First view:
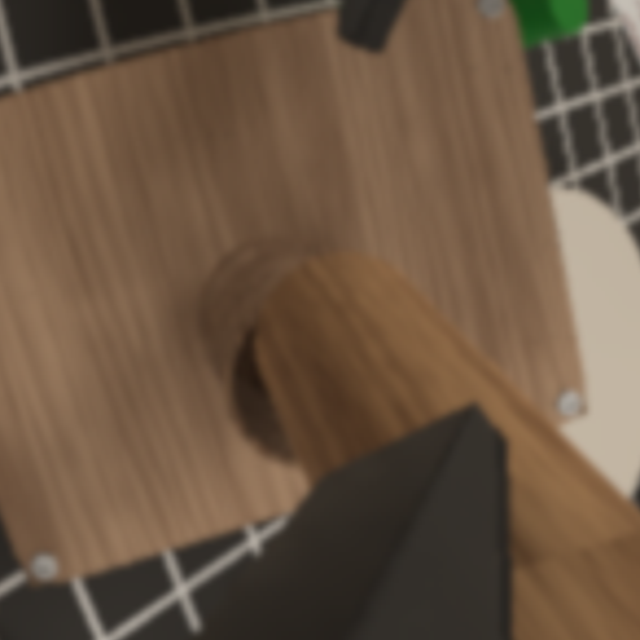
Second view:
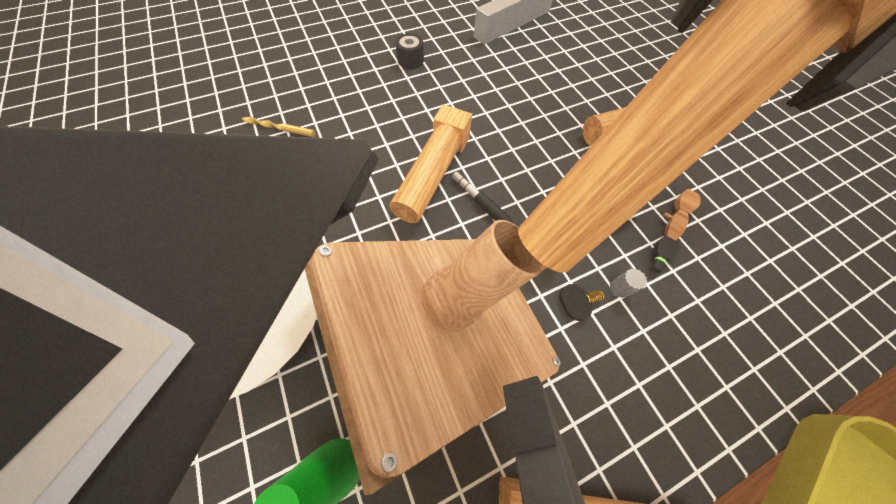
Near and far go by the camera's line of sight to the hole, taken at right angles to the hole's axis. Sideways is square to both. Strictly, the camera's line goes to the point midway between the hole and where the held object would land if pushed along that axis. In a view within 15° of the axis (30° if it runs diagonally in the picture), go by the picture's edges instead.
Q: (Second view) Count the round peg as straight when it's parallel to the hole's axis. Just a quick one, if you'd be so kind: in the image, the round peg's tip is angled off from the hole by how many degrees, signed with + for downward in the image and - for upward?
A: +7°
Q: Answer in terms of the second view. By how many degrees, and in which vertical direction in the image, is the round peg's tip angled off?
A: 7° down
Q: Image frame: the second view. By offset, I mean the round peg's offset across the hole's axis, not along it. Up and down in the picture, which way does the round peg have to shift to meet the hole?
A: Up
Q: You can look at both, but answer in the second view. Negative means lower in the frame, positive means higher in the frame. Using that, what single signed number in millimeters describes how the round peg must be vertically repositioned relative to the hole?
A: +7.0 mm
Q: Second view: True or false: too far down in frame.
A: True
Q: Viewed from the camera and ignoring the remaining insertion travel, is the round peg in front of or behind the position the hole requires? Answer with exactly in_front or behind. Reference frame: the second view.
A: in_front
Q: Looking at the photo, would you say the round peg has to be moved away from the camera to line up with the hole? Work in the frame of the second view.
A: Yes
